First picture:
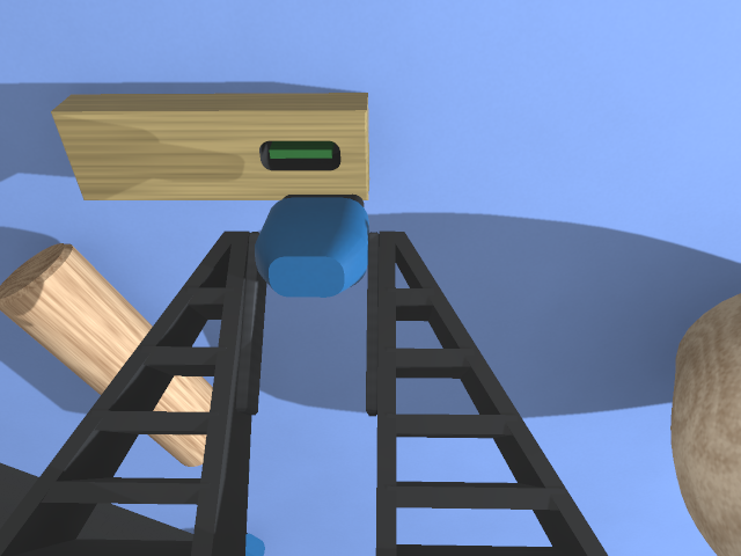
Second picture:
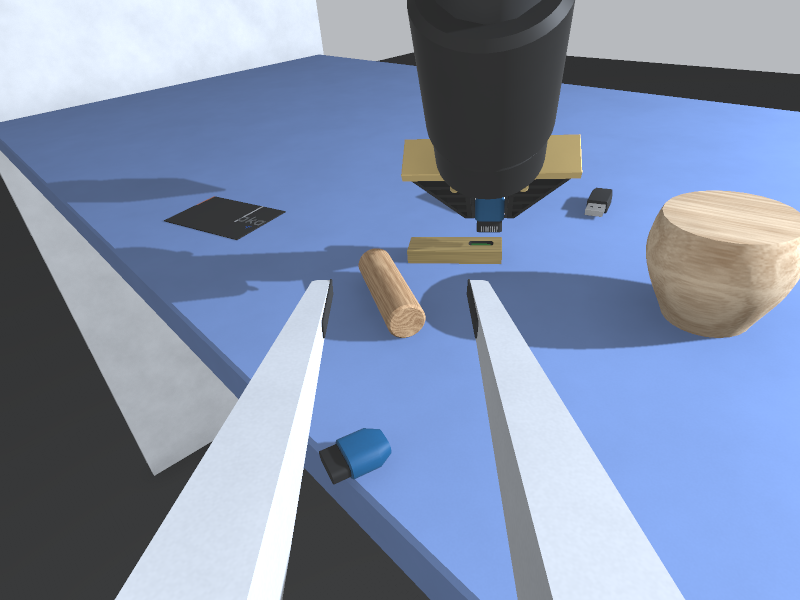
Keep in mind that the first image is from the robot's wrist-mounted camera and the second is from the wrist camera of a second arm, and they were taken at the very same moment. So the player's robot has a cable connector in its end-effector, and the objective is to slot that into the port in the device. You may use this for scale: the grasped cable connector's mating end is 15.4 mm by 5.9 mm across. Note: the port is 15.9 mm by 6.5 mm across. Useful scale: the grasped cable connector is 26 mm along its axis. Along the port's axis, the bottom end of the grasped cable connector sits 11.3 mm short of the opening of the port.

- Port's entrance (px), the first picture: [300, 156]
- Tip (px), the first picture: [323, 208]
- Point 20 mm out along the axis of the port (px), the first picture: [286, 209]
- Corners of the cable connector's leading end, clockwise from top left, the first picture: [280, 193], [364, 193], [364, 223], [283, 223]
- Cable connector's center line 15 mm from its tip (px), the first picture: [314, 244]
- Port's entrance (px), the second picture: [481, 243]
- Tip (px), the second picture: [489, 231]
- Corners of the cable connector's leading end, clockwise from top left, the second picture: [476, 229], [501, 229], [501, 232], [476, 232]
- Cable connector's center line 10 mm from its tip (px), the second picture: [489, 215]
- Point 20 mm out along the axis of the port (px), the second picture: [481, 214]
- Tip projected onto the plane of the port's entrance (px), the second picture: [488, 247]
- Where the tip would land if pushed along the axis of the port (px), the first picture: [328, 179]

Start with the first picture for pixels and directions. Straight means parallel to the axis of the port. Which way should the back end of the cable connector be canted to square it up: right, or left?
It should be canted right.

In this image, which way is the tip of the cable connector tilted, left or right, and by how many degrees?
Right, 2 degrees

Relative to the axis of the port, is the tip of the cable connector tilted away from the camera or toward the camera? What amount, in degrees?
Away, 8°

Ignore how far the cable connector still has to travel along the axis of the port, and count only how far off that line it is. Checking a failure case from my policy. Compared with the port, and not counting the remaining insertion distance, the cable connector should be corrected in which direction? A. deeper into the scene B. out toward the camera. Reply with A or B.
B

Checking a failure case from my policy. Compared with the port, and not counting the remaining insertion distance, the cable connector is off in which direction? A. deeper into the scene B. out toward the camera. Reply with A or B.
A
